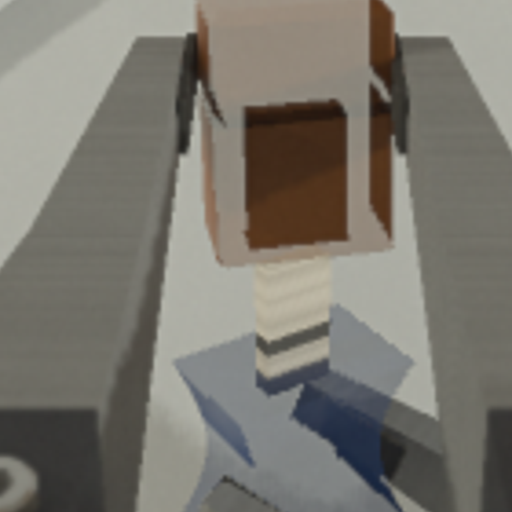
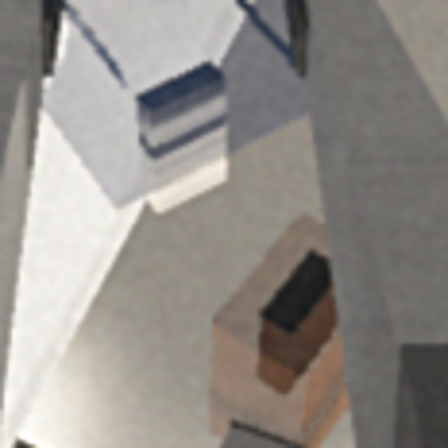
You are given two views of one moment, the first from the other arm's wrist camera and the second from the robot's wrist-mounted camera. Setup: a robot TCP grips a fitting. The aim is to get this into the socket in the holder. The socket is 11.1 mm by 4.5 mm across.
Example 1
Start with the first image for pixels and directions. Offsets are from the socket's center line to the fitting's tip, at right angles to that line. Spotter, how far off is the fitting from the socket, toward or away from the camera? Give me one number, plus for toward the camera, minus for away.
-16.0 mm
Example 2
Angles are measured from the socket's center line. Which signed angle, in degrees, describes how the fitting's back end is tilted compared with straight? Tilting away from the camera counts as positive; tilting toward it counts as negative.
+2°
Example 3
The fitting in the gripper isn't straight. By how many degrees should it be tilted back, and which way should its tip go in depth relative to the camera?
2°, tip away from the camera
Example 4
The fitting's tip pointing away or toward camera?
toward
